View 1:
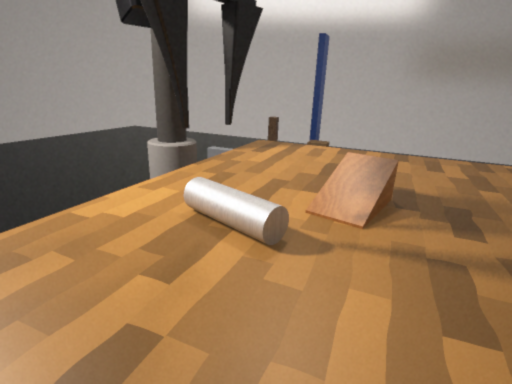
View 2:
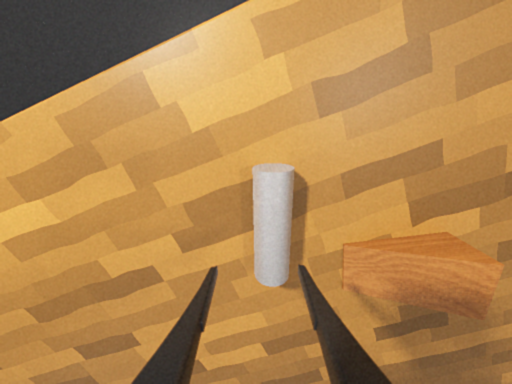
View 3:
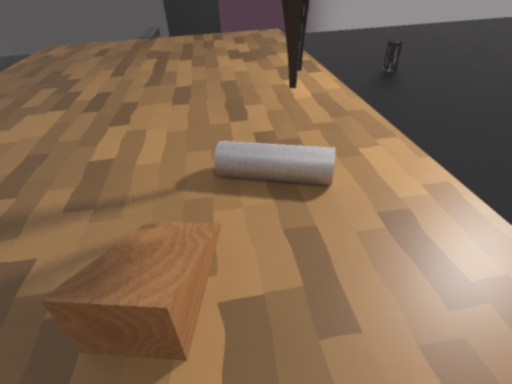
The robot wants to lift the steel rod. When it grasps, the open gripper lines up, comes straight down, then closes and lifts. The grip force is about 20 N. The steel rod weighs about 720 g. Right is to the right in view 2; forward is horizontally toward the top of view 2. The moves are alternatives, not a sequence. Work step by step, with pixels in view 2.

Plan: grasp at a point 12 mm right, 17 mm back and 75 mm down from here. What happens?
Open fingertips: [246, 226] and [293, 225]
Their height above the table: 14 mm
Way in: clear.
The fingers overlap it by 19 mm from their tips.
Width at the pads: 32 mm
Once gripped, the pads press on it head-on.
Weight: about 720 g
Center of mass: [272, 225], 2 mm horizontally from the middle of where it's gripped
The pads can hold that.
Answer: It's held firmly, and lifts cleanly.

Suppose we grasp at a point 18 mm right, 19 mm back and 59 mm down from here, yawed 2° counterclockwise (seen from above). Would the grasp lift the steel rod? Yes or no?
Open fingertips: [253, 238] and [303, 236]
Their height above the table: 30 mm
Way in: clear.
The fingers overlap it by 3 mm from their tips.
They meet a corner or a slope.
That's too steep for friction to hold.
Answer: No
